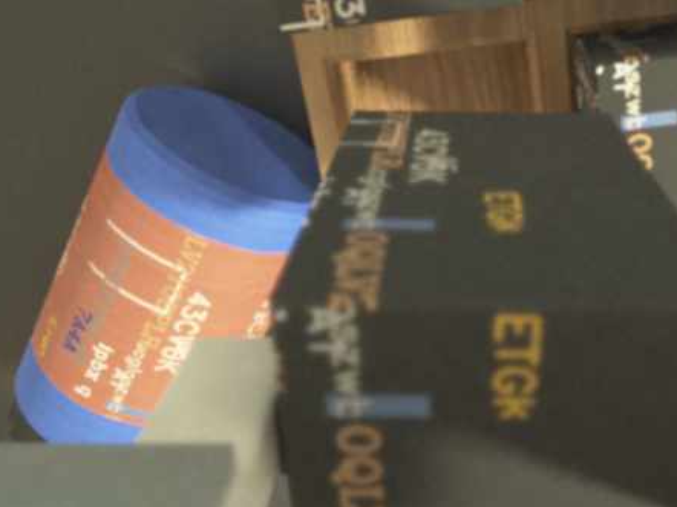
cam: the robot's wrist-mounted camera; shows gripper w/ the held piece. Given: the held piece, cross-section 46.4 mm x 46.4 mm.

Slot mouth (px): [442, 149]
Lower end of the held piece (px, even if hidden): [479, 227]
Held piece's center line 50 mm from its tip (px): [490, 368]
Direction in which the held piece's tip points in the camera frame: [-0.02, -0.44, 0.90]
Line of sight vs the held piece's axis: 23 degrees
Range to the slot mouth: 19.4 cm
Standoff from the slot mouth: 45.9 mm
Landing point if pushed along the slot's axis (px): [485, 162]
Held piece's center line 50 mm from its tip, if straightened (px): [466, 357]
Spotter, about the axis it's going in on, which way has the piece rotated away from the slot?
Clockwise
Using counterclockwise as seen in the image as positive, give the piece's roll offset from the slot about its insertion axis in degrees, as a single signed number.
-8
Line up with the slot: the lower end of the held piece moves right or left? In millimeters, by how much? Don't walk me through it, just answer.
Left, 11.4 mm
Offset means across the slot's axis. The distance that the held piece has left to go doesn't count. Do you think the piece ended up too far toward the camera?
No
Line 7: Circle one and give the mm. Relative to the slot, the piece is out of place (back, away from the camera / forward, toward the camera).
Back, away from the camera, 0.9 mm
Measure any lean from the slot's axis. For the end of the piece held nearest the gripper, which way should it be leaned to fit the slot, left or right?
left
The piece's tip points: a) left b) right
a
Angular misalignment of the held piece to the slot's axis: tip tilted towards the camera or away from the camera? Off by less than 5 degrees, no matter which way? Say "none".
none
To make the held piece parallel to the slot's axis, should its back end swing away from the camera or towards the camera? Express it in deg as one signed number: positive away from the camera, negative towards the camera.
-1
